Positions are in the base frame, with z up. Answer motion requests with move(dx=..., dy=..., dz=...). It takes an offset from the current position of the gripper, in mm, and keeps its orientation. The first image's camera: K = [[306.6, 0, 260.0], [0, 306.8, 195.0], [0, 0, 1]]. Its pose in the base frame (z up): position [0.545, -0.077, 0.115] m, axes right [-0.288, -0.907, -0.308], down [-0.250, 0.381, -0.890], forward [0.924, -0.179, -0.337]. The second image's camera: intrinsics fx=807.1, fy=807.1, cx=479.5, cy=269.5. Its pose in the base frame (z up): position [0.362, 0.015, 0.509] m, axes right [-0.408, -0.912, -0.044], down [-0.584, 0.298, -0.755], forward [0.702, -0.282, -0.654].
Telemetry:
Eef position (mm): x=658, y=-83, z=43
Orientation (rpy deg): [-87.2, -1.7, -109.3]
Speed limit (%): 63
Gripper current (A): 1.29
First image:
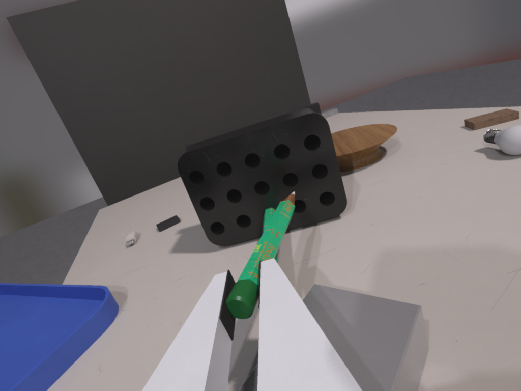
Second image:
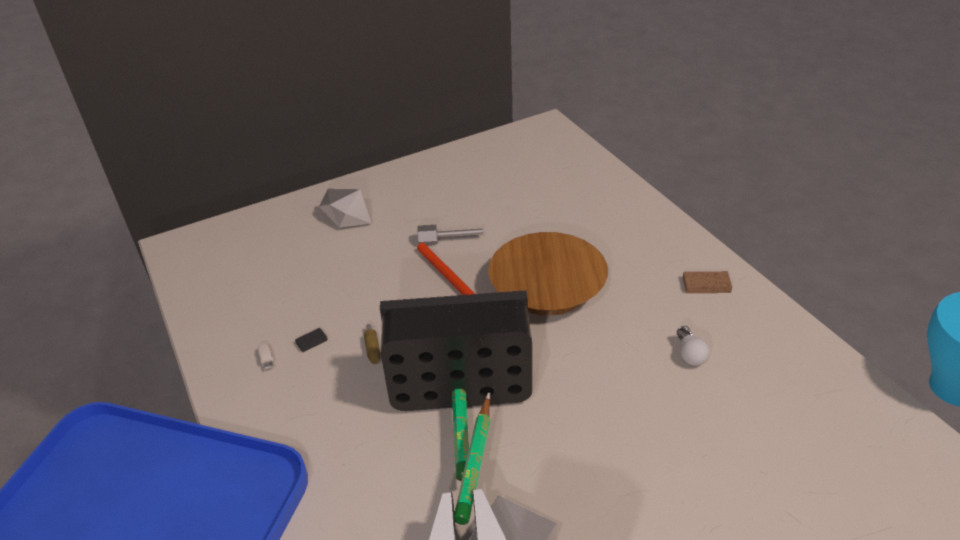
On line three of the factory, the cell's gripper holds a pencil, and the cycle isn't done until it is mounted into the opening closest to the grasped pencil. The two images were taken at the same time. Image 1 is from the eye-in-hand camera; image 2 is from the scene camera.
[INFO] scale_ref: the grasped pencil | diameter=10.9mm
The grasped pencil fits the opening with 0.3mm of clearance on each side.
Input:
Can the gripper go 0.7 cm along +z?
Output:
move(dx=0, dy=0, dz=7)

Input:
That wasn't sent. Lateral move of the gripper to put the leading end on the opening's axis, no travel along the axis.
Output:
move(dx=0, dy=1, dz=3)
